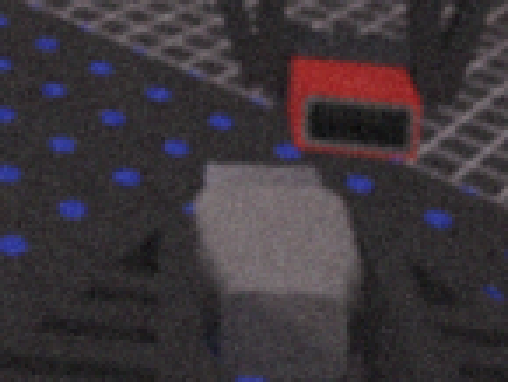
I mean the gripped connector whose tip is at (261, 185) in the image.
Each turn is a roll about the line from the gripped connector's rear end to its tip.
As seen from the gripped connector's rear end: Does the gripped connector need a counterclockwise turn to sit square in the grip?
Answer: No
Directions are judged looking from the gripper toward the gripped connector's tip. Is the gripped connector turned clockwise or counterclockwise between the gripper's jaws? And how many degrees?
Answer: 4° counterclockwise
